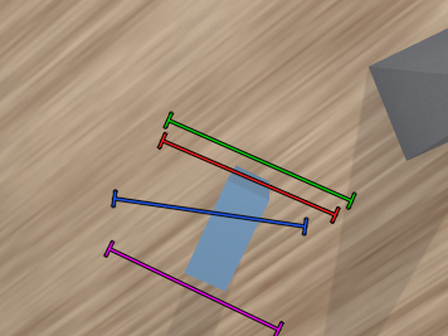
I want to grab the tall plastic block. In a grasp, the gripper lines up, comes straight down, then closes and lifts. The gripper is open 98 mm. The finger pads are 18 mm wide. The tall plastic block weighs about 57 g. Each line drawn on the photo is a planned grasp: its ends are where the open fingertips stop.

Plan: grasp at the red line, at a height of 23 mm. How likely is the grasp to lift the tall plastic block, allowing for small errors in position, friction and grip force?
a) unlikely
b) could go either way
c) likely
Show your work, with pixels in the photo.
Open fingertips: (162, 140) and (335, 215)
Way in: clear.
The fingers overlap it by 39 mm from their tips.
Width at the pads: 20 mm
Once gripped, the pads press on it head-on.
Weight: about 57 g
Center of mass: (231, 222), 22 mm horizontally from the middle of where it's gripped
The pads can hold that.
Answer: c
